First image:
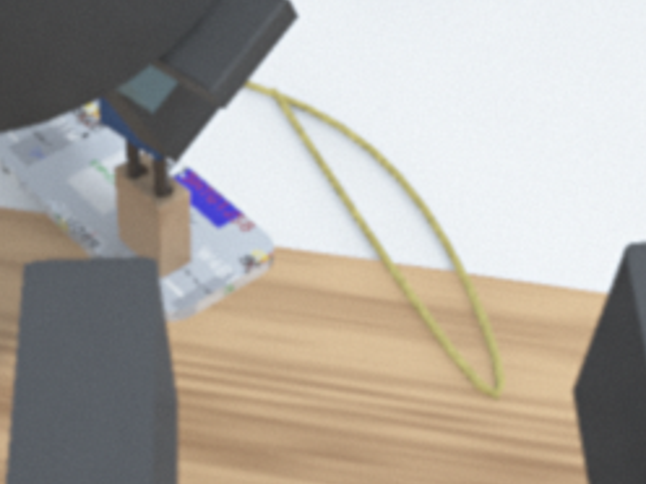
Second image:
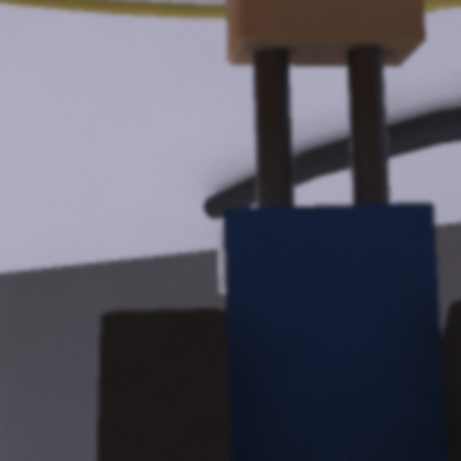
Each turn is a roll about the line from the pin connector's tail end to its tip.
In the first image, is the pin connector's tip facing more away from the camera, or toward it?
away
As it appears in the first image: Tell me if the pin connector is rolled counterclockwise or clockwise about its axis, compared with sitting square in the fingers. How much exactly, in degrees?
0°
